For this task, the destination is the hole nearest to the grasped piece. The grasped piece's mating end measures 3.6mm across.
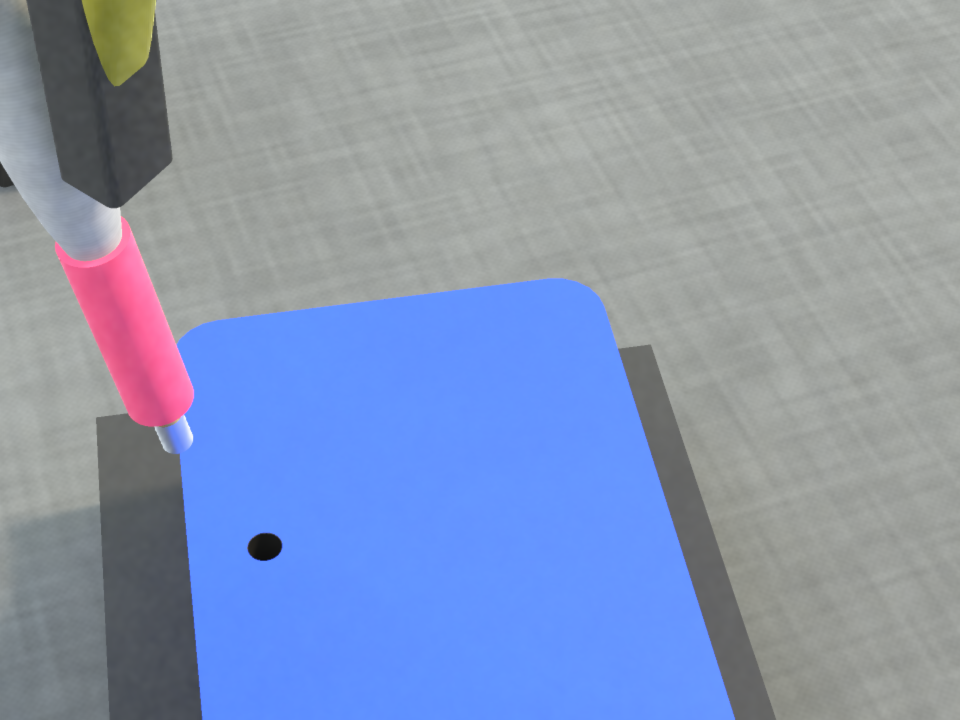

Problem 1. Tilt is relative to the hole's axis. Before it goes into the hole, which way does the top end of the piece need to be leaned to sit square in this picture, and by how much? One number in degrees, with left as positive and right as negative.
-7.4°

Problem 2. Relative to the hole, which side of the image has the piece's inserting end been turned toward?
Right

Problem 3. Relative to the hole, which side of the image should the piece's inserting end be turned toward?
Left

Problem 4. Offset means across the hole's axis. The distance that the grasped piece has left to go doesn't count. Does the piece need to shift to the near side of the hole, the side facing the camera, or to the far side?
near

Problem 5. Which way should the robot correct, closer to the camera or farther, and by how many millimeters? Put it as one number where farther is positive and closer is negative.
-6.5 mm

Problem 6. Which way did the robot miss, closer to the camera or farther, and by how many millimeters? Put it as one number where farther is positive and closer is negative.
+6.5 mm

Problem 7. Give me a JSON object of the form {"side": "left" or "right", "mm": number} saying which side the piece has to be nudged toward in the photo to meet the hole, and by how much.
{"side": "right", "mm": 7.8}

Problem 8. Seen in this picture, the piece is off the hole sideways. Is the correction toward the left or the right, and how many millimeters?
Toward the right, 7.8 mm

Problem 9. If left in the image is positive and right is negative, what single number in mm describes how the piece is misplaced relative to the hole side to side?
+7.8 mm
